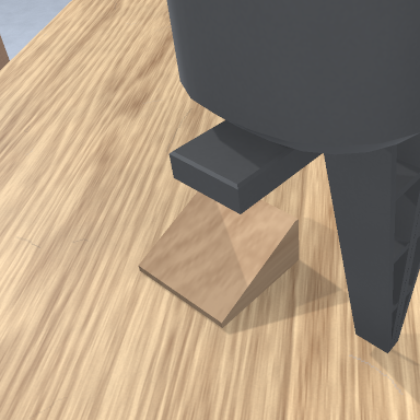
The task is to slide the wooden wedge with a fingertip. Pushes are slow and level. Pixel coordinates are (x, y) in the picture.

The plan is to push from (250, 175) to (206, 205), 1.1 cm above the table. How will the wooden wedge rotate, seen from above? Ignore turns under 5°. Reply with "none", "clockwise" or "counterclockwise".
counterclockwise

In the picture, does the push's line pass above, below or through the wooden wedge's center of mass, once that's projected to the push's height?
Above it

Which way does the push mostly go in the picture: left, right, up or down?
left
